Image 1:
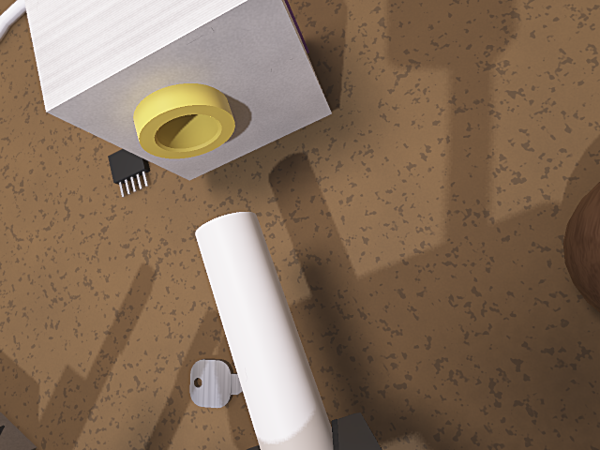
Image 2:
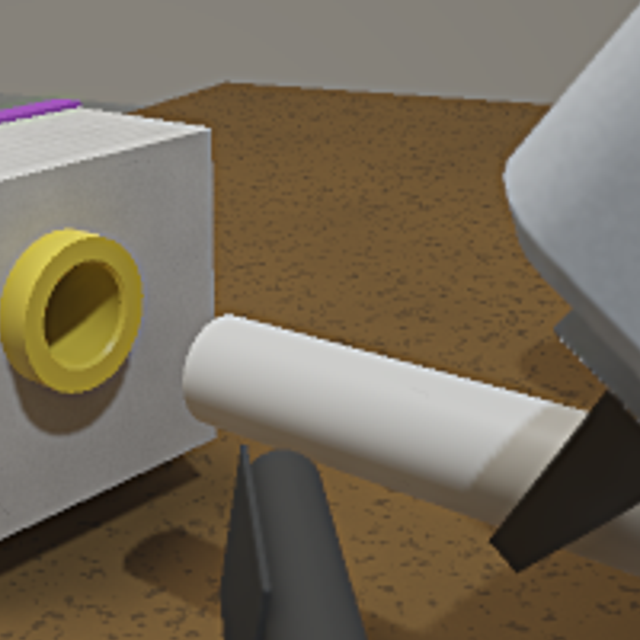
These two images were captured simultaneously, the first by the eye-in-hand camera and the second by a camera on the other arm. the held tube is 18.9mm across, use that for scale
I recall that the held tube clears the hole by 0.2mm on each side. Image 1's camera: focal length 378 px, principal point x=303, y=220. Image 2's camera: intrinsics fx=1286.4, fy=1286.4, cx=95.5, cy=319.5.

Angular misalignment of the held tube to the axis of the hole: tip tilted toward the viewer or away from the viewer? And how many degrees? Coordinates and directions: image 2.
1 degree toward

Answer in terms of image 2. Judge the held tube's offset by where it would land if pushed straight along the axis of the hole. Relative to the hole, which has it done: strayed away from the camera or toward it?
away

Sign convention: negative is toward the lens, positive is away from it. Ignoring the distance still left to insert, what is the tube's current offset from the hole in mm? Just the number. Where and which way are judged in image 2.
3.0

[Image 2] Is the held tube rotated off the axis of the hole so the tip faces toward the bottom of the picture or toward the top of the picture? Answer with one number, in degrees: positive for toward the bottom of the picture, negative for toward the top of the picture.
1

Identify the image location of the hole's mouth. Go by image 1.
x=189, y=134

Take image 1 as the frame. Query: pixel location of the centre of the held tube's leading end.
x=226, y=225

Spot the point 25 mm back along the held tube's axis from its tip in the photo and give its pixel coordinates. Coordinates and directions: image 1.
x=252, y=305

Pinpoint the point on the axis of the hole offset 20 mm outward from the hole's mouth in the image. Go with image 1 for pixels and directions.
x=206, y=191

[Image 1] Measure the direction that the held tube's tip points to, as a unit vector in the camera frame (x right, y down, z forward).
[-0.35, -0.90, 0.25]

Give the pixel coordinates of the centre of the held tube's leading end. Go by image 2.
x=220, y=369

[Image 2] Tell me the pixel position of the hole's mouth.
x=86, y=315

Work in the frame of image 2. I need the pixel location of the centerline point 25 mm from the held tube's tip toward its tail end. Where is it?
x=342, y=407

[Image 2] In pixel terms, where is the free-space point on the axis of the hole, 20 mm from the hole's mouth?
x=163, y=340

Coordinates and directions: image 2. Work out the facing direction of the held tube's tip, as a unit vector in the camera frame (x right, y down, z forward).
[-0.69, -0.21, 0.69]

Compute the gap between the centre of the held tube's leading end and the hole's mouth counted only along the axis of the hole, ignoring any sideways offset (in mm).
31.6

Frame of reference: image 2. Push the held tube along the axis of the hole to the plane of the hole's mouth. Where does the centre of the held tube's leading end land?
x=94, y=327

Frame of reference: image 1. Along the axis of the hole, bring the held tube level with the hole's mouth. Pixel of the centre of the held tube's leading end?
x=199, y=135
